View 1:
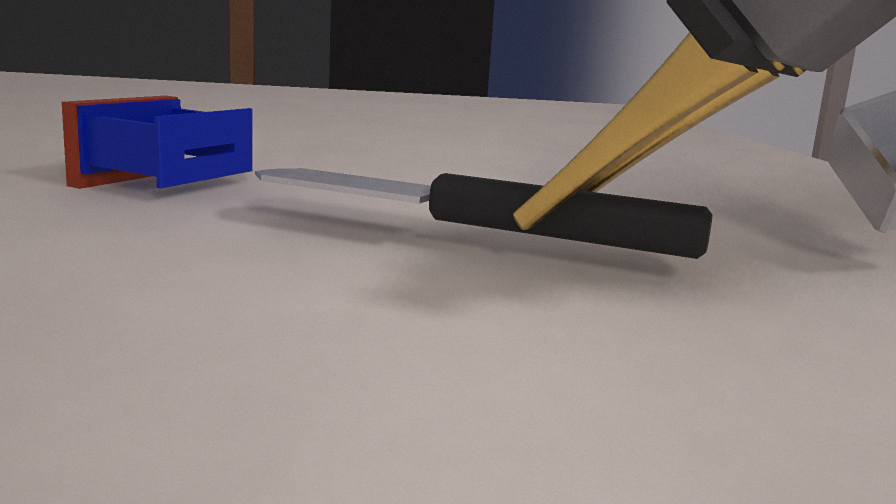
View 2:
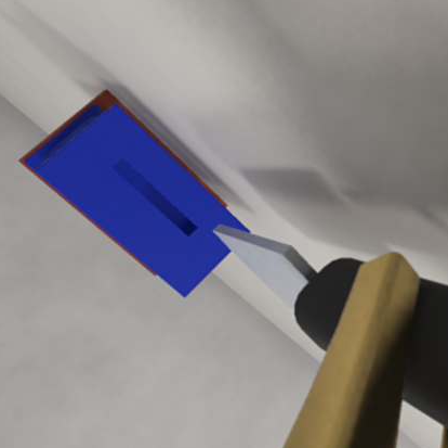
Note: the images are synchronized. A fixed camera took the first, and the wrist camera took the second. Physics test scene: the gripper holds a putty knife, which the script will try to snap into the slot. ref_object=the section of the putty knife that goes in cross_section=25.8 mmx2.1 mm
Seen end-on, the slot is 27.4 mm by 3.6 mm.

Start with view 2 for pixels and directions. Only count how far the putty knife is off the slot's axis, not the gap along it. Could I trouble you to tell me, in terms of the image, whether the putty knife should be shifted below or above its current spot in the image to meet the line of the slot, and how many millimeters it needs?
Above, 12.8 mm
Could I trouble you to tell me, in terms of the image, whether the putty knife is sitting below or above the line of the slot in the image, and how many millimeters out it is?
Below, 12.8 mm
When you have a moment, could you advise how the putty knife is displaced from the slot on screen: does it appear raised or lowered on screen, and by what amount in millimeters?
Lowered, 12.8 mm
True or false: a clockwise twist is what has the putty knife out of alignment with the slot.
True
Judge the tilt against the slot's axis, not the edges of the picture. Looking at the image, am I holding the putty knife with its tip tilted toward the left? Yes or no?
No
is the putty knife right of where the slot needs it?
yes
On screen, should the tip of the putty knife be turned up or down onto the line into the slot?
up
